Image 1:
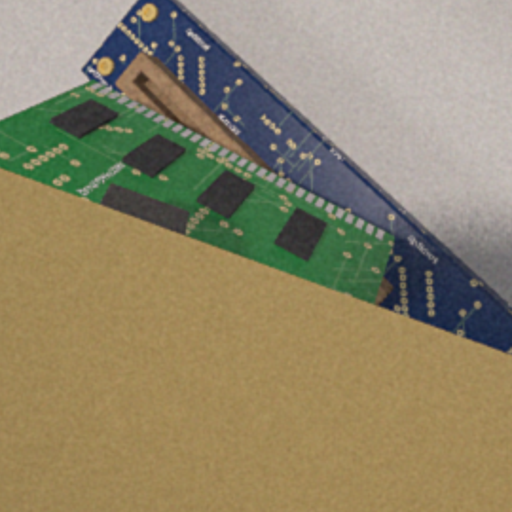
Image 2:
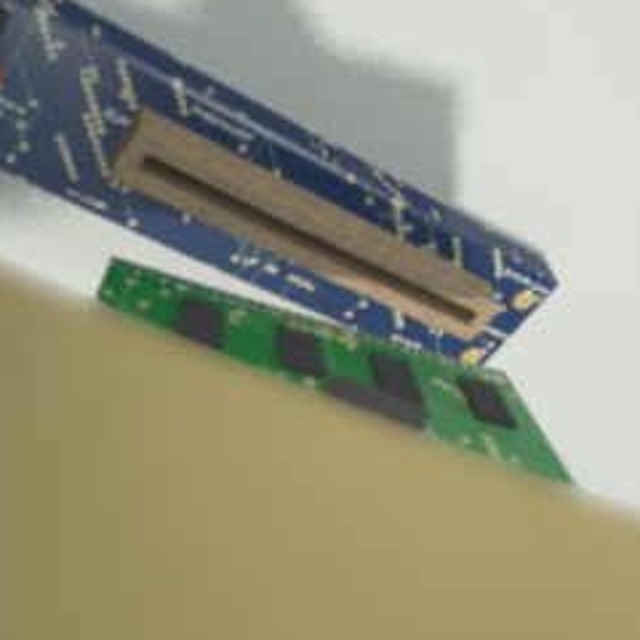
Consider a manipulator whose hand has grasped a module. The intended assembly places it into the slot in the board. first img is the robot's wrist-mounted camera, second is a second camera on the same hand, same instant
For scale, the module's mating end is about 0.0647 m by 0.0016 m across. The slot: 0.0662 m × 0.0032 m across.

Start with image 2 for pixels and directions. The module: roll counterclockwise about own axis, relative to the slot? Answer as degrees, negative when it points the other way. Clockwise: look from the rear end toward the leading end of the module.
13
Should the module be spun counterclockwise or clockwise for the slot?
Clockwise
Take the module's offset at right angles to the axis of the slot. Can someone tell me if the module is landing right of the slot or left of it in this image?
It's landing left of it.
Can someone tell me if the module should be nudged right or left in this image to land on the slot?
It should be nudged right.
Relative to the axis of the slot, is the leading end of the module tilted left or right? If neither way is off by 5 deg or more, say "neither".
neither
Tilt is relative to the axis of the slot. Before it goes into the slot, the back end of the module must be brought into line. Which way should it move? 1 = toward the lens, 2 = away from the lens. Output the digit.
2
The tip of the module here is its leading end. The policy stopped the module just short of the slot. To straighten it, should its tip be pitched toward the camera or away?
Its tip should be pitched toward the camera.
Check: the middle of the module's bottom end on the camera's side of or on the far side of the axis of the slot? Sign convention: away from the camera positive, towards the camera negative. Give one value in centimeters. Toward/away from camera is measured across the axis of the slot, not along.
0.37
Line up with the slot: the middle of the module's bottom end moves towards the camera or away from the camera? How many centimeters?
0.37 cm towards
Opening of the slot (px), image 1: [240, 179]
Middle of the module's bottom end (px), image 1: [237, 158]
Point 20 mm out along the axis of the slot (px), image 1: [200, 178]
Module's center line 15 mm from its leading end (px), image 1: [208, 186]
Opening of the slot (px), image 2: [322, 249]
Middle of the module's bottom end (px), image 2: [313, 321]
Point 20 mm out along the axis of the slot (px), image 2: [344, 332]
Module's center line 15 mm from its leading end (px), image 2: [321, 362]
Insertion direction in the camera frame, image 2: [-0.32, -0.58, 0.75]
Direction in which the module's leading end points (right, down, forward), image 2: [-0.28, -0.28, 0.92]
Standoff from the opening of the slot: 1.21 cm
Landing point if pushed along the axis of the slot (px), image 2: [302, 273]
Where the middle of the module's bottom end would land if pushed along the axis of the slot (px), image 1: [258, 160]
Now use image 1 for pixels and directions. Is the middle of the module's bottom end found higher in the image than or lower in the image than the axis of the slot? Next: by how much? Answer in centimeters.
0.41 cm higher
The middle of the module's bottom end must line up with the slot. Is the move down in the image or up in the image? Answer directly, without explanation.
Down
